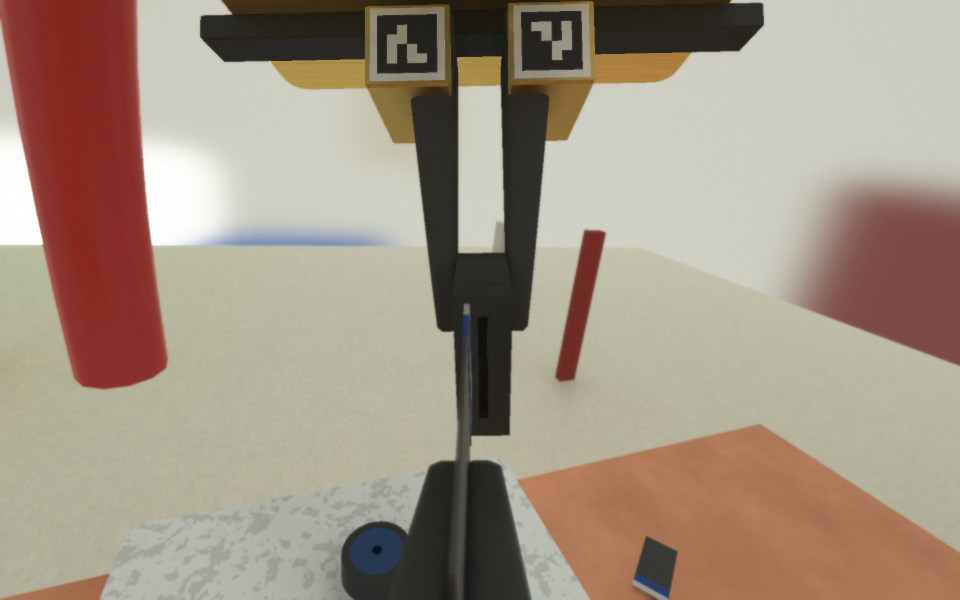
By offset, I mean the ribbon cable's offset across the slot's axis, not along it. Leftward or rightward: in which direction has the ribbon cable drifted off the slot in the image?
Leftward
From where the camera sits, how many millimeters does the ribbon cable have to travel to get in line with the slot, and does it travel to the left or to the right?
2.8 mm, to the right
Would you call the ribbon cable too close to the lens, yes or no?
Yes
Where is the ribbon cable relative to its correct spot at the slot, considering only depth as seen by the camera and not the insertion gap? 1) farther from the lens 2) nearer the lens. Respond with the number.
2
